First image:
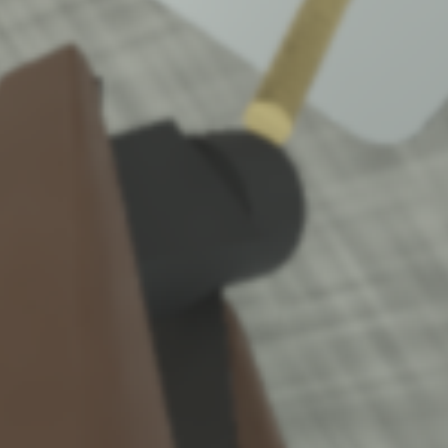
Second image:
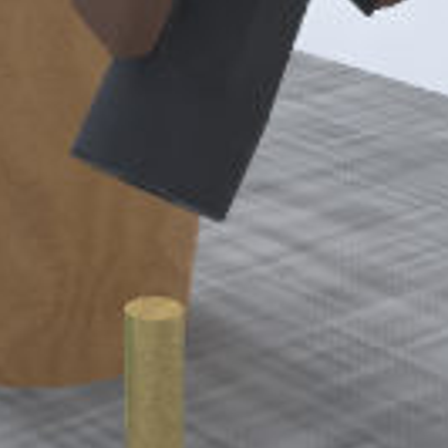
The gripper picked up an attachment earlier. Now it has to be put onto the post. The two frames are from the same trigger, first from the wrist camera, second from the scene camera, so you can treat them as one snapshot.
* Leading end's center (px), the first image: (243, 202)
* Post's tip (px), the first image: (267, 123)
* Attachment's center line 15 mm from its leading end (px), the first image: (172, 216)
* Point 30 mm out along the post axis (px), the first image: (193, 276)
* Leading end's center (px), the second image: (145, 188)
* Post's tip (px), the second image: (153, 308)
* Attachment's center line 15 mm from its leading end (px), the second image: (201, 63)
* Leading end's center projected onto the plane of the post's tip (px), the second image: (146, 313)
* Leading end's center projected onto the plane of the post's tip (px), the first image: (277, 131)

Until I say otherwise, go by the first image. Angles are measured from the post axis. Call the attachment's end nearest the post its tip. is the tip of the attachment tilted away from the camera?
yes

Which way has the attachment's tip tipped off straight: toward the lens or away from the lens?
Away from the lens, by 21°.

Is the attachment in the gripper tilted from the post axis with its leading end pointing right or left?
Right

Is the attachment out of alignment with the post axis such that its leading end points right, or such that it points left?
Right

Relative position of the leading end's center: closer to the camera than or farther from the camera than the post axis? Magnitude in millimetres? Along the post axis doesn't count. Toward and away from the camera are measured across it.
0.5 mm farther

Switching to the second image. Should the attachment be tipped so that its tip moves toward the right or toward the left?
Its tip should move toward the right.
